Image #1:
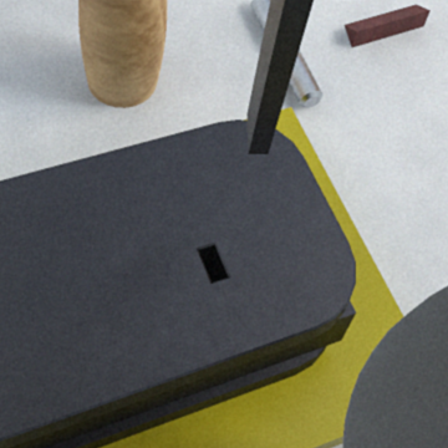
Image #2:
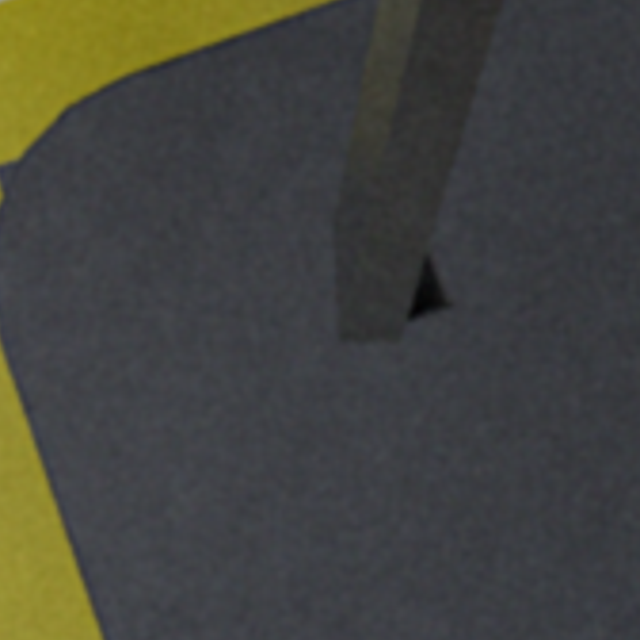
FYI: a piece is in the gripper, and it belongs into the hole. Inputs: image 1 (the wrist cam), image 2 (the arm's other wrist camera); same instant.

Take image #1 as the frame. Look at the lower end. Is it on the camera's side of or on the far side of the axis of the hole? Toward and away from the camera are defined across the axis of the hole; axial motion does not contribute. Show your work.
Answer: Lower end at [257, 134], hole at [213, 262]
Gap along the axis ≈ 36.3 mm
Pushed straight in, it lands at [234, 234]
Its miss has a component of 32.1 px away from the camera
Scale that way ≈ 4.4 px/mm
Offset = 32.1 / 4.4 = 7.3 mm
=> Far side
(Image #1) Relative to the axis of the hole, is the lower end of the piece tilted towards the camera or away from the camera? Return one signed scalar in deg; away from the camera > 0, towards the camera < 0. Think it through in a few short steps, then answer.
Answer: If it were straight, the piece would be seen about 36° from end-on
It's seen about 22° from end-on
Its back end leans 36 - 22 = 14° towards the camera, so its lower end points away from the camera
=> 14
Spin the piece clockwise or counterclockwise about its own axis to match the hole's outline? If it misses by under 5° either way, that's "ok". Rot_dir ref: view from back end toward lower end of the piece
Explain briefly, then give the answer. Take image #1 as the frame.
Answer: Across its lower end, its midline runs from [247, 134] to [267, 134]
Matched to the hole, that would run from [248, 137] to [266, 131]
So it's rolled about 19° clockwise
=> Counterclockwise
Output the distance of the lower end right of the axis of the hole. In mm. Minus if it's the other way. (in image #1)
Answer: 3.1
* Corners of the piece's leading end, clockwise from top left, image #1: [246, 114], [266, 114], [268, 154], [248, 154]
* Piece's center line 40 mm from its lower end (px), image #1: [285, 23]
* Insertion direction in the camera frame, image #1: [-0.09, 0.62, 0.78]
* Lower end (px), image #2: [366, 280]
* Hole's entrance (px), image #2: [403, 260]
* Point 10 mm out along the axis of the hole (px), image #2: [413, 239]
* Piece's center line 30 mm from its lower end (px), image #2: [425, 46]
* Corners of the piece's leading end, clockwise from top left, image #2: [333, 219], [393, 219], [399, 343], [337, 343]
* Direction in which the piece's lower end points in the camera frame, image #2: [-0.05, 0.43, 0.90]
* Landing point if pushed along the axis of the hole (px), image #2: [339, 352]
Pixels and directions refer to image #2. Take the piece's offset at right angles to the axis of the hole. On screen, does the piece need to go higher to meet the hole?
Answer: Yes
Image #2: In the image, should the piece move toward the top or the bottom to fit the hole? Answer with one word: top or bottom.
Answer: top
